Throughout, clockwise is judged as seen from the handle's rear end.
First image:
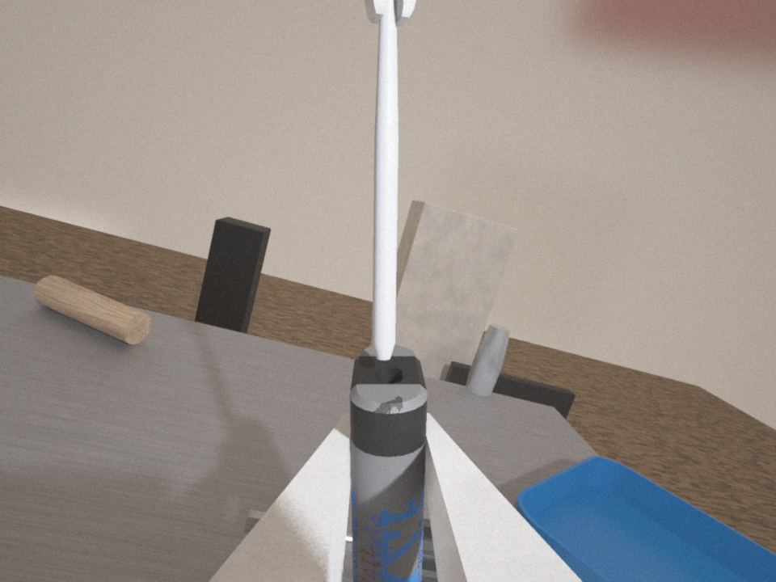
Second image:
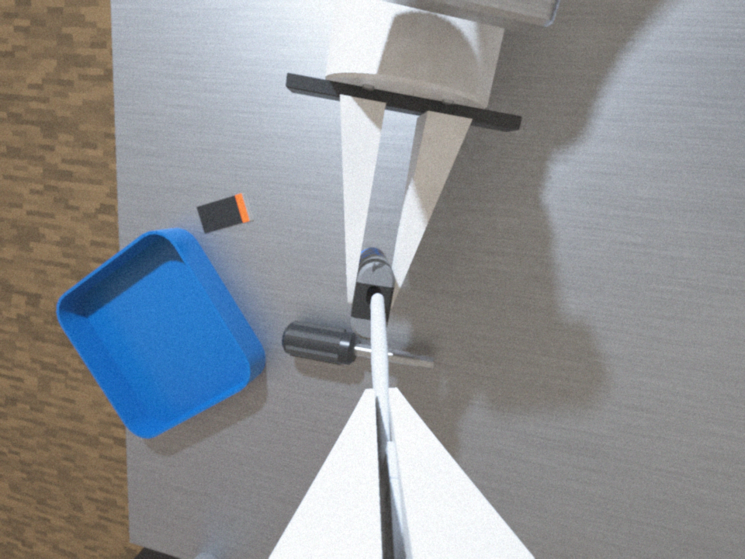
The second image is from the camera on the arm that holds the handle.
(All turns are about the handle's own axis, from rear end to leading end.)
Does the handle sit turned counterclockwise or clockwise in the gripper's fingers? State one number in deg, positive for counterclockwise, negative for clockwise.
-11
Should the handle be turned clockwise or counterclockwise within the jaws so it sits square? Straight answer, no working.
counterclockwise
